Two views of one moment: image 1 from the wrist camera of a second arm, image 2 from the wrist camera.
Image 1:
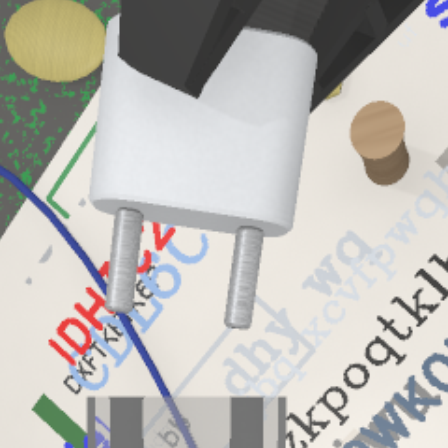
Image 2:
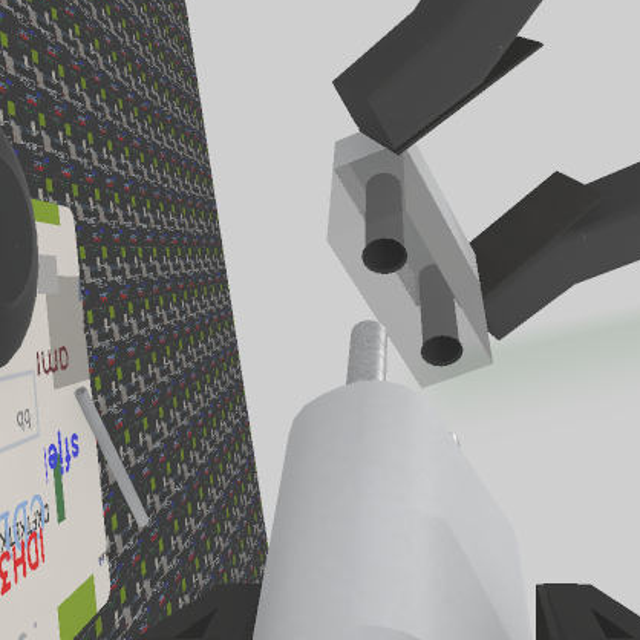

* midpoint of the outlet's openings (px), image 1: (186, 396)
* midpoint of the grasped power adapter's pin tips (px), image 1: (177, 319)
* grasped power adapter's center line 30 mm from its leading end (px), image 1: (203, 120)
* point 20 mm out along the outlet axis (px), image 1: (186, 265)
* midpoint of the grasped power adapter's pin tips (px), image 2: (406, 388)
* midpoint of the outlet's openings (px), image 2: (414, 305)
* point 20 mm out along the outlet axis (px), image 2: (421, 431)
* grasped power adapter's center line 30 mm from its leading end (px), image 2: (407, 628)
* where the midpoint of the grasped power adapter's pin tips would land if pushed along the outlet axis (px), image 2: (403, 317)
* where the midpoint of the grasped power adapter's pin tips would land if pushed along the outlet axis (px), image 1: (178, 396)
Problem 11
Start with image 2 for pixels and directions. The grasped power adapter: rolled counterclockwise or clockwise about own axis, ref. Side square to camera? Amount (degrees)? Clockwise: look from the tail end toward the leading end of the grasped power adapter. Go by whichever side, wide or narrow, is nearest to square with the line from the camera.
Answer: counterclockwise, 28°
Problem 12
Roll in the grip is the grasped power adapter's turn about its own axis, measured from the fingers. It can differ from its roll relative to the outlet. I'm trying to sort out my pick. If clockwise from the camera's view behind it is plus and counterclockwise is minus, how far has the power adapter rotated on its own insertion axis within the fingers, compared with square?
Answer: -28°
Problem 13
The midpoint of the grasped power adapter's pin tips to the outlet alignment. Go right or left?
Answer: right
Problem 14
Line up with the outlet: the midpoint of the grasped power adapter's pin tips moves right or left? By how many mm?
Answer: right, 1.5 mm
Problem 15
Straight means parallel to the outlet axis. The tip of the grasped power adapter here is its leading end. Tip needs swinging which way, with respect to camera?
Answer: Toward the camera.
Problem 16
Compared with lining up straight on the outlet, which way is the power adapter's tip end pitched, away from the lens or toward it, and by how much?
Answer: Away from the lens, 7°
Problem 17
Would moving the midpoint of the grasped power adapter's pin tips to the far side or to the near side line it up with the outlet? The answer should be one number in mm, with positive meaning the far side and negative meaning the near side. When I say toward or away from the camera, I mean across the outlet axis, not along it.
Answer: -2.1
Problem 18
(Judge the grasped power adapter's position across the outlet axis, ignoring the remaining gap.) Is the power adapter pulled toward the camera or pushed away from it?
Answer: pushed
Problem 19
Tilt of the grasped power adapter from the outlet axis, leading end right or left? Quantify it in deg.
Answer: right, 1°
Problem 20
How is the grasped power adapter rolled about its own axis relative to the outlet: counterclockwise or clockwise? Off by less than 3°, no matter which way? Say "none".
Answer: counterclockwise
